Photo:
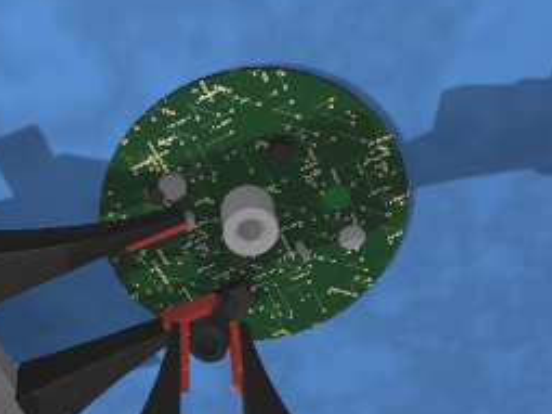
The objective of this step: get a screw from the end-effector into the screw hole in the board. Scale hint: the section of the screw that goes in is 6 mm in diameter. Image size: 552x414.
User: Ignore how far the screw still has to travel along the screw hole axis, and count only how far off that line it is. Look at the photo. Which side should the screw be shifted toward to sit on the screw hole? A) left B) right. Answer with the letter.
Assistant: B

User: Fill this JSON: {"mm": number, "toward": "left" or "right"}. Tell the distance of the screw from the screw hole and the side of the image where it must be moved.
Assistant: {"mm": 8.1, "toward": "right"}

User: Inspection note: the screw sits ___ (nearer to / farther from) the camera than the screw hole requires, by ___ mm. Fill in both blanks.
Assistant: Farther from, 7.1 mm

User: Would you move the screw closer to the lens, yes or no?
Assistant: Yes

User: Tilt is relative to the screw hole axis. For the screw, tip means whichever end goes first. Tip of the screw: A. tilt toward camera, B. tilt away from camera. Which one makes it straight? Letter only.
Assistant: A

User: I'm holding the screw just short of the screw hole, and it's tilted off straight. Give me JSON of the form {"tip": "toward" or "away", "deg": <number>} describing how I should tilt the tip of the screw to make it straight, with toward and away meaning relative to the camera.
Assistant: {"tip": "toward", "deg": 13}

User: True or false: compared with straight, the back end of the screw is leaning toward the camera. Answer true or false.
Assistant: true

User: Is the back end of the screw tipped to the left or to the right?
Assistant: left
